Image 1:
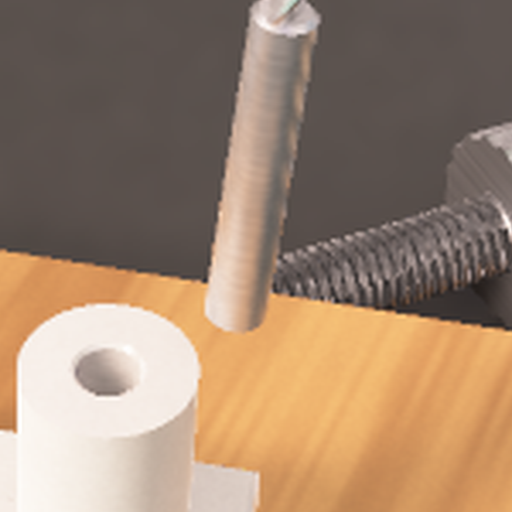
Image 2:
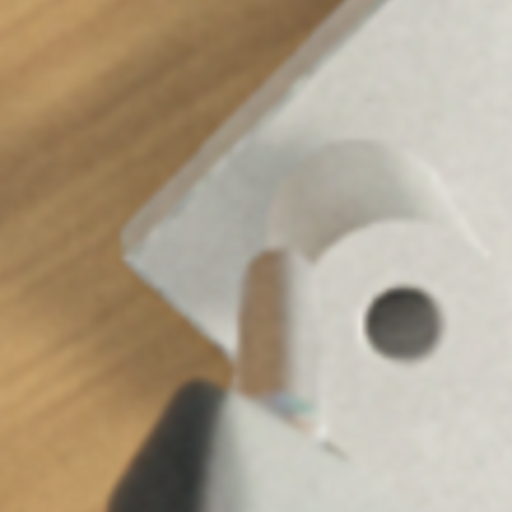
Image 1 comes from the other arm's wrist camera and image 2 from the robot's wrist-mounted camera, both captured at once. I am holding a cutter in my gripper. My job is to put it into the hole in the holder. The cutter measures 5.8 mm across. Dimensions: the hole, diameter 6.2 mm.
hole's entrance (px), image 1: (108, 368)
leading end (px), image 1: (234, 315)
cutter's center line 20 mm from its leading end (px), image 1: (262, 147)
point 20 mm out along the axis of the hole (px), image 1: (113, 211)
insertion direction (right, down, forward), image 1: [-0.08, 0.79, 0.61]
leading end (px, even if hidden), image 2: (278, 283)
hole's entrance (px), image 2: (402, 325)
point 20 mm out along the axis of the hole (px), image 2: (438, 408)
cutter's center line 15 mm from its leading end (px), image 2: (278, 343)
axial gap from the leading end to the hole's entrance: 6 mm
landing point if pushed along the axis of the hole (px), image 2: (272, 261)
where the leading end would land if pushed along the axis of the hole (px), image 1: (230, 362)

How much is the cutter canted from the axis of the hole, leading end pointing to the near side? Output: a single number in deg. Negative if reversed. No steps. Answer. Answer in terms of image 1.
3

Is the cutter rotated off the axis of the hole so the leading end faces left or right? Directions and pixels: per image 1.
left

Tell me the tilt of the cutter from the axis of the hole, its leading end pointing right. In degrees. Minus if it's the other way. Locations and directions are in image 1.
-4

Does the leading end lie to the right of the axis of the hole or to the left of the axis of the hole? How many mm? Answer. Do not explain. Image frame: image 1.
12 mm right

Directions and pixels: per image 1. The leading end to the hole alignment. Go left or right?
left

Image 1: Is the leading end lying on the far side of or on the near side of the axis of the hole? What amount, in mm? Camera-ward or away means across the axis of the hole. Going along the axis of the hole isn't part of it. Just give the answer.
2 mm to the far side

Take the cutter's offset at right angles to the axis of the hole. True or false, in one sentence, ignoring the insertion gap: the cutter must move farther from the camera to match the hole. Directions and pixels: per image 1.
False, it must not move farther from the camera.
